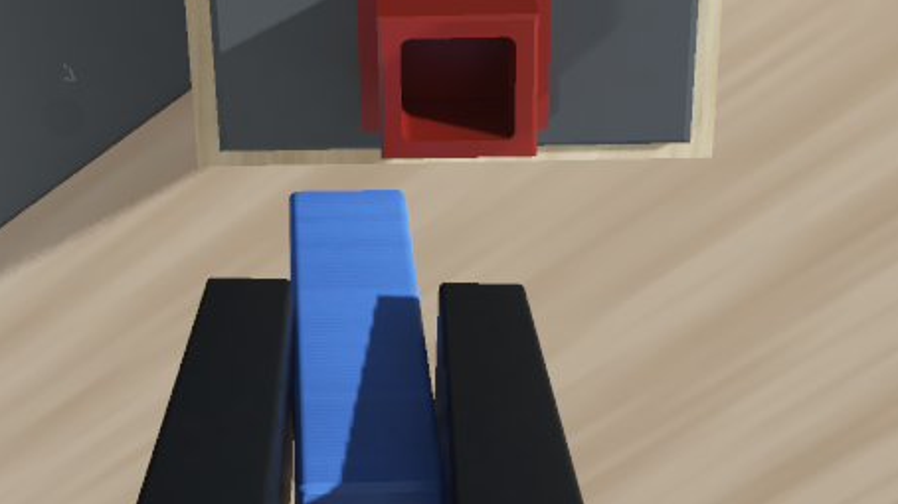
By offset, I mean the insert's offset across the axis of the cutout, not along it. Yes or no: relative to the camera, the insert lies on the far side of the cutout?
Yes
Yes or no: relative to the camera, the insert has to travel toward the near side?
Yes
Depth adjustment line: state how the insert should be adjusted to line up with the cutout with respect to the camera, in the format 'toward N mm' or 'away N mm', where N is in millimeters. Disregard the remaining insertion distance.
toward 9.8 mm
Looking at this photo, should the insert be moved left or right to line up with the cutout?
It should be moved right.
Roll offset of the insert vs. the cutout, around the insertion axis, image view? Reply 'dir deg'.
cw 2
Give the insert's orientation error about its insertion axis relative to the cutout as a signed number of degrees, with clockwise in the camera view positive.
2°
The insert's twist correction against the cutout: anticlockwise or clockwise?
The twist correction is anticlockwise.
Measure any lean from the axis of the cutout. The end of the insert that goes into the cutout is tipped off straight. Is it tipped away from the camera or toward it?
toward
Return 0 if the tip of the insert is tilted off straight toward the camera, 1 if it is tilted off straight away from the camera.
0
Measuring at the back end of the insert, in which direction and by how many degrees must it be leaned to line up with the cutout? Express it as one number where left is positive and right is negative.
+4°
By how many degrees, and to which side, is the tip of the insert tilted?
4° to the left
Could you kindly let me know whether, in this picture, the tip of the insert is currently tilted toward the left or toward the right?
The tip is tilted toward the left.
